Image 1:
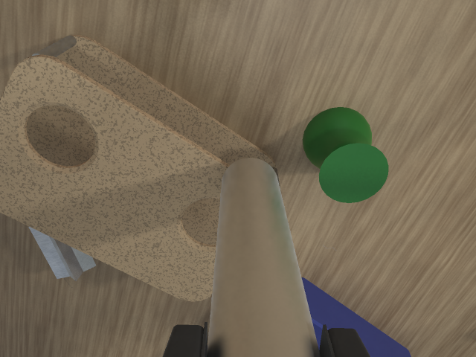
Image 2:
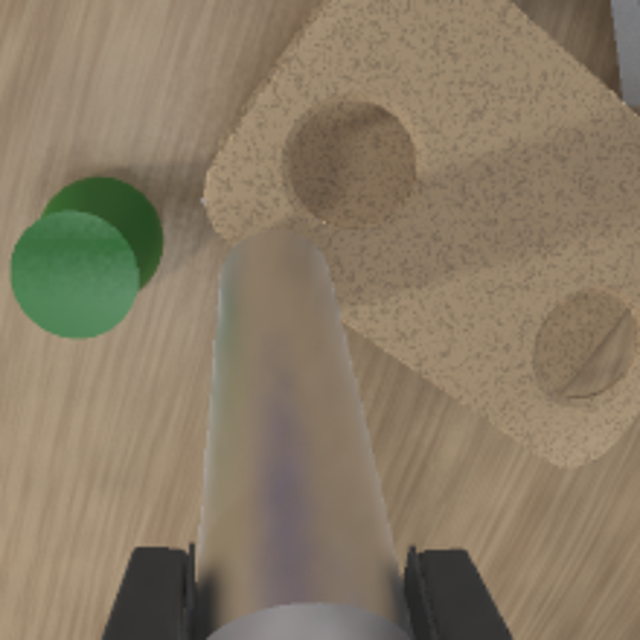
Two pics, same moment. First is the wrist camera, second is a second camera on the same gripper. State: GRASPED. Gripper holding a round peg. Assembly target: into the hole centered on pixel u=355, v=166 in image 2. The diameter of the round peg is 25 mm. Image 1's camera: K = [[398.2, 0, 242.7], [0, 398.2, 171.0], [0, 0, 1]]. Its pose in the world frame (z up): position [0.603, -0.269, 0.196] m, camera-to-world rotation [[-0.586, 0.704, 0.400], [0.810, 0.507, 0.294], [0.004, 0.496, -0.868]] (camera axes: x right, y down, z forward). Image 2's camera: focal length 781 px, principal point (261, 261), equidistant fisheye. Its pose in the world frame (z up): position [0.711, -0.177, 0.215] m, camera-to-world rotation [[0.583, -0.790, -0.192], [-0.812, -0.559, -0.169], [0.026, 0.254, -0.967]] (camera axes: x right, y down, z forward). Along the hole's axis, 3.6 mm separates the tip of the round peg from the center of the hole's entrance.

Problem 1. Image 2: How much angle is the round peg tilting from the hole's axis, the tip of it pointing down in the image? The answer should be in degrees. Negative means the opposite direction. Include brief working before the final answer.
Tip at (275, 281)
50 mm back along its center line: (284, 401)
If it were straight, that would be at (288, 366)
The difference has a component of 35.9 px down in the image
At about 5.49 px/mm, that's 35.9 / 5.49 = 6.5 mm
Its back end leans asin(6.5 / 50) = 7° that way, so its tip points up in the image
Answer: -7
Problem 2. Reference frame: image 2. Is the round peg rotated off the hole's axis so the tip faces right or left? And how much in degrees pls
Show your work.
Tip at (275, 281)
50 mm back along its center line: (284, 401)
If it were straight, that would be at (288, 366)
The difference has a component of 3.2 px left
At about 6.01 px/mm, that's 3.2 / 6.01 = 0.5 mm
Its back end leans asin(0.5 / 50) = 1° that way, so its tip points right
Answer: 1 degree right
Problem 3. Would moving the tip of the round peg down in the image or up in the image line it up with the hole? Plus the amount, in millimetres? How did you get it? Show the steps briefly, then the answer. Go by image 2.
Tip at (275, 281), hole at (355, 166)
Gap along the axis ≈ 3.6 mm
Pushed straight in, it lands at (274, 277)
Its miss has a component of 111.0 px down in the image
Scale that way ≈ 4.32 px/mm
Offset = 111.0 / 4.32 = 25.7 mm
Answer: 25.7 mm up
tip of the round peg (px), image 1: (249, 184)
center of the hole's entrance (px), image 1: (211, 225)
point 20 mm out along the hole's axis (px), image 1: (208, 253)
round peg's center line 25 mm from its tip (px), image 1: (251, 210)
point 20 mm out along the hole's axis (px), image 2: (369, 180)
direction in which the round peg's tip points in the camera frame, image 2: [-0.02, -0.38, 0.93]
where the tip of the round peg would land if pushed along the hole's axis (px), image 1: (249, 180)
